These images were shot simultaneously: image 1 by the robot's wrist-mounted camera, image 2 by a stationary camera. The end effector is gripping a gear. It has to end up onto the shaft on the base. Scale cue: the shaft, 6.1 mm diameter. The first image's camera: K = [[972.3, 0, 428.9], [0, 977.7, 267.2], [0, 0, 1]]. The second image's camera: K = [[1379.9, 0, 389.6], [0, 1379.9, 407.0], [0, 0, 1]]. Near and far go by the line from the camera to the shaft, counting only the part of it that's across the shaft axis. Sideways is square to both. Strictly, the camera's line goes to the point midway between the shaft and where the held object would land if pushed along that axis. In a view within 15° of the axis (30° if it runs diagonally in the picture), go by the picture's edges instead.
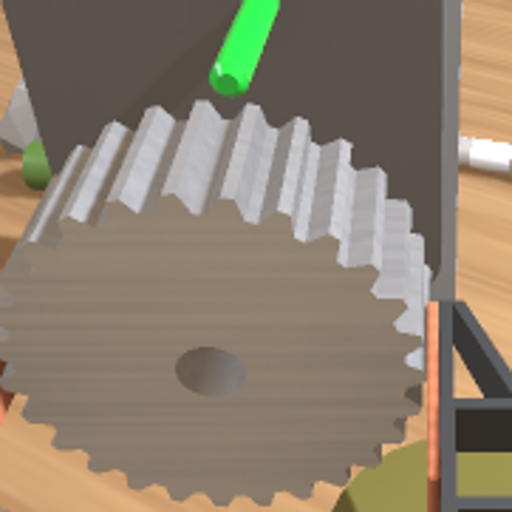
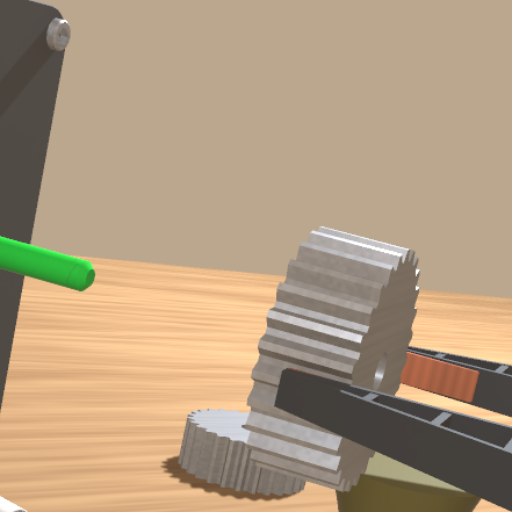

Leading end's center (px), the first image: (235, 270)
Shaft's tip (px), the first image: (227, 84)
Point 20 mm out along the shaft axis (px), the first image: (197, 154)
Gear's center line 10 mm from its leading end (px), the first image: (222, 325)
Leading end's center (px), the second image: (294, 347)
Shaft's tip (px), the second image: (90, 277)
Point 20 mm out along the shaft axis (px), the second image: (184, 304)
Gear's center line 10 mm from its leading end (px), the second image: (342, 361)
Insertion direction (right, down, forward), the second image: [-0.94, -0.27, 0.23]
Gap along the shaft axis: 40 mm
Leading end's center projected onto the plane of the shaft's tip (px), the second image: (108, 294)
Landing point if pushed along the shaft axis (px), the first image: (286, 107)
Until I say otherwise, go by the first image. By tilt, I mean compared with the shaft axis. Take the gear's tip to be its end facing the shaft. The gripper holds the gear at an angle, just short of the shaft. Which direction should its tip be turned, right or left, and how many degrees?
Right, 2 degrees
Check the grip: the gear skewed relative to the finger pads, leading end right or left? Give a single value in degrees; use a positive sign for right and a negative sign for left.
0
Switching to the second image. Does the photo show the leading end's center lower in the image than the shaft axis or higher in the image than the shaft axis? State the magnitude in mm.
2 mm lower
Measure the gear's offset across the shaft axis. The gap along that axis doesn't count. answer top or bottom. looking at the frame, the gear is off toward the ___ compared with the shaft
bottom
